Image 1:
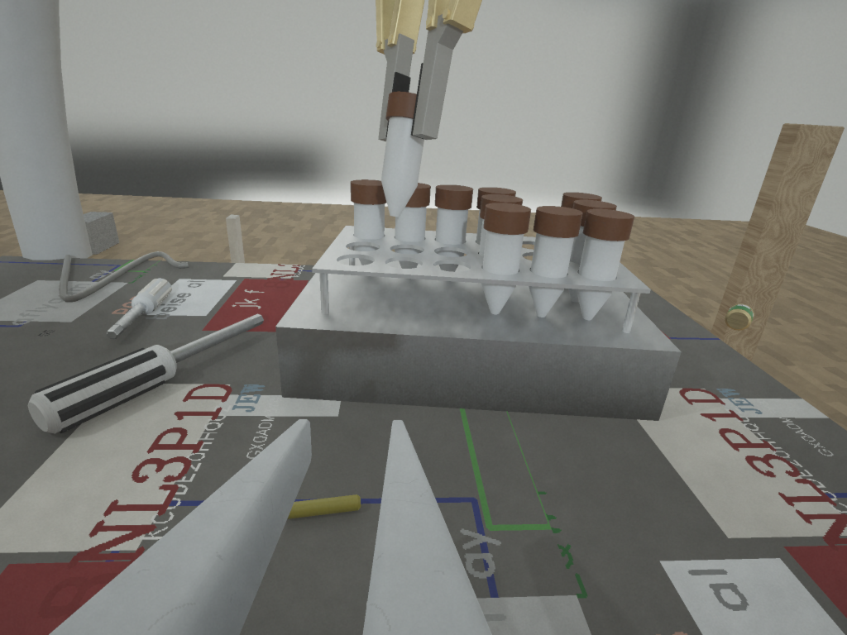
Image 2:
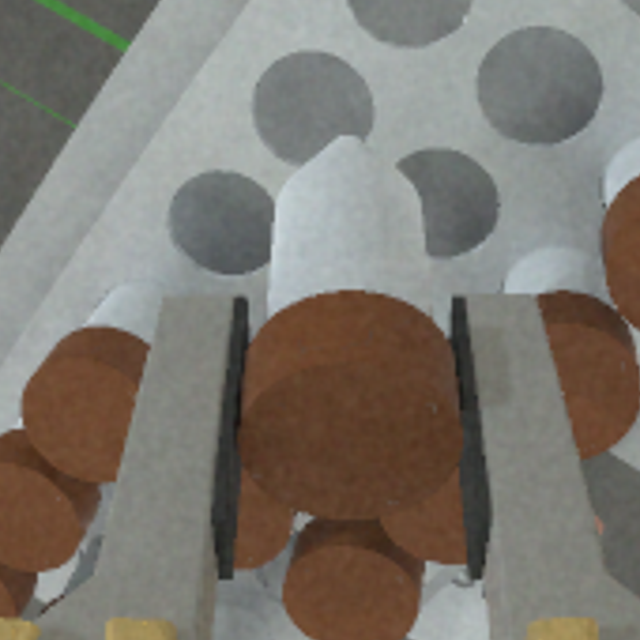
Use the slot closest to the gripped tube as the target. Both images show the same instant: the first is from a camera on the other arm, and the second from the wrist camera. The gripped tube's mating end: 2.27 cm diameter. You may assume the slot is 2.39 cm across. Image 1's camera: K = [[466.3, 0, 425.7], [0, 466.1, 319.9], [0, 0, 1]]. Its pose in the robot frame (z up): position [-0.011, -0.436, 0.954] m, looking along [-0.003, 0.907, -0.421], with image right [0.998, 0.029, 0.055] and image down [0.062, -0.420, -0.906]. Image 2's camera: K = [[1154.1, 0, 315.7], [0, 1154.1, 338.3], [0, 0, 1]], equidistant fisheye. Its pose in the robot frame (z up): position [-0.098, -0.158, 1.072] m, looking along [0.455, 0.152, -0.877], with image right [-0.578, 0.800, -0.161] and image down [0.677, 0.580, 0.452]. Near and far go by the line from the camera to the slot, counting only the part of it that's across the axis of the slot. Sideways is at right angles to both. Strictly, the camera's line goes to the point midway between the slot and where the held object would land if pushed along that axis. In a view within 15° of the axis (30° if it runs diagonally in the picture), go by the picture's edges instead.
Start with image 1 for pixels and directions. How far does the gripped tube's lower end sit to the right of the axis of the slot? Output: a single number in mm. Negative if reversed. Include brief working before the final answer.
Tip at [394, 216], slot at [404, 262]
Gap along the axis ≈ 27.4 mm
Pushed straight in, it lands at [393, 258]
Its miss has a component of 10.7 px left
Scale that way ≈ 1.56 px/mm
Offset = 10.7 / 1.56 = 6.9 mm
=> -6.9
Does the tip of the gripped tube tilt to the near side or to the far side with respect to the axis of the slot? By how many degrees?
Near side, 14 degrees
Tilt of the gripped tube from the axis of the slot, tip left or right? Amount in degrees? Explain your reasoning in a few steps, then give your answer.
Tip at [394, 216]
50 mm back along its center line: [406, 133]
If it were straight, that would be at [396, 130]
The difference has a component of 9.8 px right
At about 1.69 px/mm, that's 9.8 / 1.69 = 5.8 mm
Its tail end leans asin(5.8 / 50) = 7° that way, so its tip points left
=> Left, 7 degrees
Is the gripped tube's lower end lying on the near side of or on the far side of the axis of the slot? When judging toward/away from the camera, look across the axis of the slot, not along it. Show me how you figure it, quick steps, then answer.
Image 1: tip at [394, 216], slot at [404, 262]
Image 2: tip at [347, 149], slot at [312, 111]
Let g be the gap along the axis, d the offset away from image 1's camera, and s the offset to the right in image 1
s ≈ -6.9 mm
In image 1 it looks 28.5 mm out along the axis: 0.95 g + 0.31 d = 28.5
In image 2 it looks 8.4 mm across the axis (right is positive): 1.0 d - 0.03 s = 8.4
Solving: g = 27.3 mm, d = 8.2 mm
=> Far side
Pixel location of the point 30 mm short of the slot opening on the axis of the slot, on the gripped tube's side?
[405, 215]
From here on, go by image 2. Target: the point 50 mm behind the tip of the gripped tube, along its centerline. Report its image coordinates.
[349, 342]
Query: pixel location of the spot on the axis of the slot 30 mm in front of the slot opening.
[282, 159]
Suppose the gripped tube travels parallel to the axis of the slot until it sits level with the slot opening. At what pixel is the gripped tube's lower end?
[367, 105]
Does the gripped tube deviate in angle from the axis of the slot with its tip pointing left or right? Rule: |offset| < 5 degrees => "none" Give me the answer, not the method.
Left
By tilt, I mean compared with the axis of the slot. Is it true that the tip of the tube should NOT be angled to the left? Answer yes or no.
yes
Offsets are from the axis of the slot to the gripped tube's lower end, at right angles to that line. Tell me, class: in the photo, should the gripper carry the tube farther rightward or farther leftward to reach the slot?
It should carry it farther leftward.
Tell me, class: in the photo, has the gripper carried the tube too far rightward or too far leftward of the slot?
It has carried it too far rightward.
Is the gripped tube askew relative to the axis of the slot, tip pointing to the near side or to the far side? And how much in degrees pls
Near side, 8 degrees
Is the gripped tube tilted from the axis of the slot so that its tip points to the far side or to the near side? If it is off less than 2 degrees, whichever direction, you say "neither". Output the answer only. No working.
Near side
